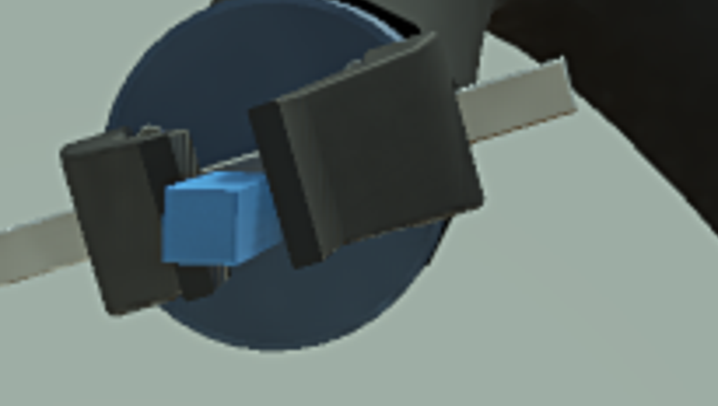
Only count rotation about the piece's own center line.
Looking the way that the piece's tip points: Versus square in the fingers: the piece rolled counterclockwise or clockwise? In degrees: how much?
19° counterclockwise

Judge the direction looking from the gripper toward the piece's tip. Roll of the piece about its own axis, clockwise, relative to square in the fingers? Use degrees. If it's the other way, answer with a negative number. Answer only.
-19

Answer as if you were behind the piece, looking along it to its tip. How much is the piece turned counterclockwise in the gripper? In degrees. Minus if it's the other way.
19

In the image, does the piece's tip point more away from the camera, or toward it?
Toward
